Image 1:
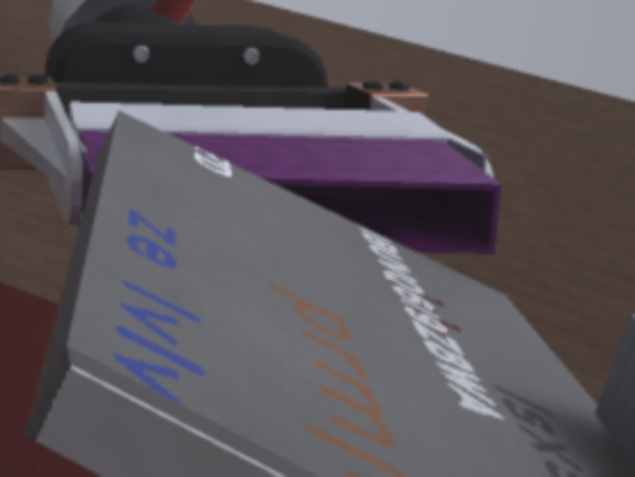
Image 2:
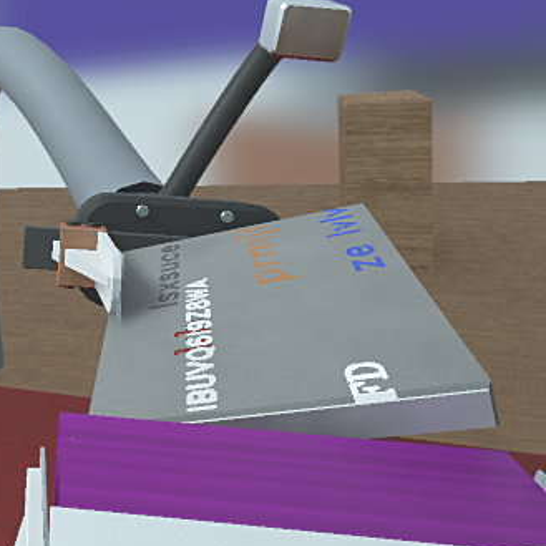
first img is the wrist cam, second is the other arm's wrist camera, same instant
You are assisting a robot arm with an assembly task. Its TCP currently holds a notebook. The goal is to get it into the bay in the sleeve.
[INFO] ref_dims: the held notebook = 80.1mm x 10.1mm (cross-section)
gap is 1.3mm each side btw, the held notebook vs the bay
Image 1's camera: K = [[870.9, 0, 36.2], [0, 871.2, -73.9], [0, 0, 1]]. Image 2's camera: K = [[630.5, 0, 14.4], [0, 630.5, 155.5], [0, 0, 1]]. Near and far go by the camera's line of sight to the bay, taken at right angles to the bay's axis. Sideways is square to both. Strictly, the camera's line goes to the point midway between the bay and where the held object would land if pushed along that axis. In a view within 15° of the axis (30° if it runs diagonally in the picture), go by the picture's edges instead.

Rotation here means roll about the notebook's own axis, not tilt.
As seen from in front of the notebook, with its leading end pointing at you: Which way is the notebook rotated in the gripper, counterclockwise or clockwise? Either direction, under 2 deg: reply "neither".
counterclockwise
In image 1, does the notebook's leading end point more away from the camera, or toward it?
away
